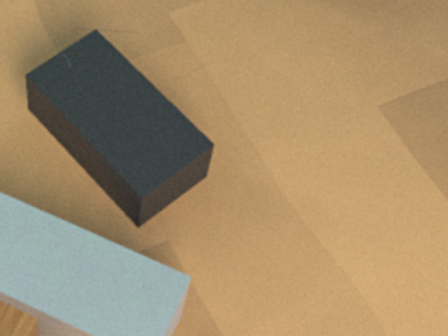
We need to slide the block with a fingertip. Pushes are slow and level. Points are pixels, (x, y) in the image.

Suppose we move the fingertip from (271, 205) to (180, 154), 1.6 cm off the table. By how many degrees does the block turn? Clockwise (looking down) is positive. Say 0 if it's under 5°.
0
